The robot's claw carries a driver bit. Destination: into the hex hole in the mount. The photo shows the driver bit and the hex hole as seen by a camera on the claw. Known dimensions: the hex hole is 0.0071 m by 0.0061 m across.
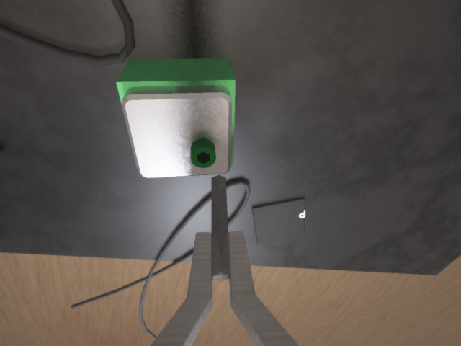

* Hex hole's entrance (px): (203,157)
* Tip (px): (218,179)
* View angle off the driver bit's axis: 50.1°
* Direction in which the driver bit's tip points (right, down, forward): [-0.06, -0.77, 0.64]
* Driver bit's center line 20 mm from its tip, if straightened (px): (222,216)
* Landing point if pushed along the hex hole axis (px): (215,146)

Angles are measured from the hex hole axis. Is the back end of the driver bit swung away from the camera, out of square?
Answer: Yes

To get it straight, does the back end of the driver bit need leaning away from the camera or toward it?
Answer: Toward the camera

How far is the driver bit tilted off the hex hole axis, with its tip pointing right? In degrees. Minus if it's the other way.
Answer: 3.5

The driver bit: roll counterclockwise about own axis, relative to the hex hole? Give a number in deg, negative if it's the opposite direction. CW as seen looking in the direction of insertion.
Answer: 0.5

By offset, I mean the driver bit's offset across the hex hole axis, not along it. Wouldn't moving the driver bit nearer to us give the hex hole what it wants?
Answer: No

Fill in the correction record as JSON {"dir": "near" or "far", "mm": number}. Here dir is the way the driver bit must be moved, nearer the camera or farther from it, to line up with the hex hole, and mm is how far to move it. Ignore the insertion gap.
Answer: {"dir": "far", "mm": 5.9}
